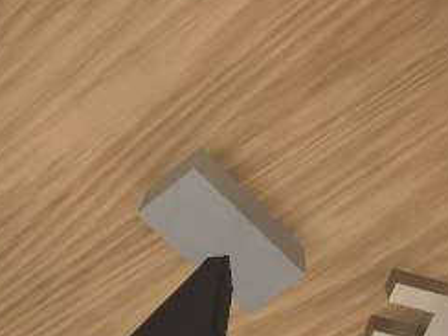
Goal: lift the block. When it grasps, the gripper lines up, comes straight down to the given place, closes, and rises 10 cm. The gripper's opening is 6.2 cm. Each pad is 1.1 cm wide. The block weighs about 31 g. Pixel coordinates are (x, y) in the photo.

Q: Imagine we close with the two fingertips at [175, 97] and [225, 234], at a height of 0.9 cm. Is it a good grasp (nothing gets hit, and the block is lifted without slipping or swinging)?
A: No.
